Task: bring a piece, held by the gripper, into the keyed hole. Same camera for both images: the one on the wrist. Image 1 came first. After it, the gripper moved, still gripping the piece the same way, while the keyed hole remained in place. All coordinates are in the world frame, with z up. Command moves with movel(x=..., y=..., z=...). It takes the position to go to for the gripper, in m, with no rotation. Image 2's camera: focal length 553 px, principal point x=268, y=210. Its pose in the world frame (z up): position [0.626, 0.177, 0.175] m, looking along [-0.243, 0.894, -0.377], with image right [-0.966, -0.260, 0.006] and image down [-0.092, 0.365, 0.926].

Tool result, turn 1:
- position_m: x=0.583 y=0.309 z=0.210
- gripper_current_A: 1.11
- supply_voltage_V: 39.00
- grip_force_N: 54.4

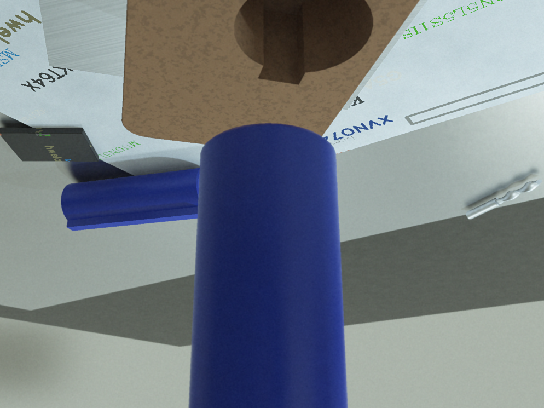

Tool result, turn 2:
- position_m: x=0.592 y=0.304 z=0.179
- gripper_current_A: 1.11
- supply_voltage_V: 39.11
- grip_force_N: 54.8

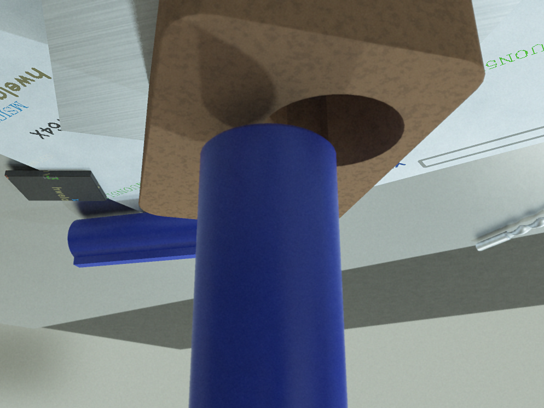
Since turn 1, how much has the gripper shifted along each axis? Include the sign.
x=0.009 y=-0.005 z=-0.031
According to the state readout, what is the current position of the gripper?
x=0.592 y=0.304 z=0.179
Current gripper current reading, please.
1.11 A
